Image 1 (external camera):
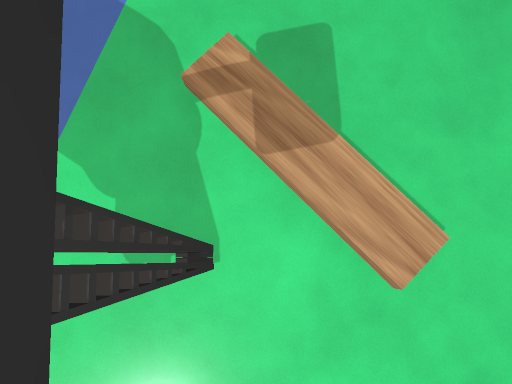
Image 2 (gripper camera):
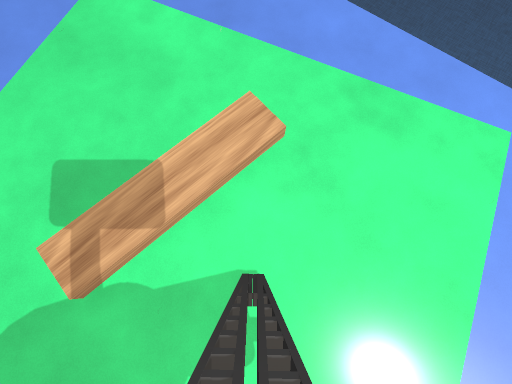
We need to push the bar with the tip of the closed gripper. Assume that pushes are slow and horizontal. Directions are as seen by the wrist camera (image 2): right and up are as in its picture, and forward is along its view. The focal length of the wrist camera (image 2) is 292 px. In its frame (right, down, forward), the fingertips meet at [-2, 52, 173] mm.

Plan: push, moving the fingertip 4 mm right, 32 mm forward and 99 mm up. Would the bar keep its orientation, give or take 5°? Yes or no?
No

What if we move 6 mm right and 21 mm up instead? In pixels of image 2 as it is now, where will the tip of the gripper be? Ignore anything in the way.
[263, 244]

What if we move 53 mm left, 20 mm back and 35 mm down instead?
[150, 357]

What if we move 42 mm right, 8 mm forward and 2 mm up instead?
[320, 272]
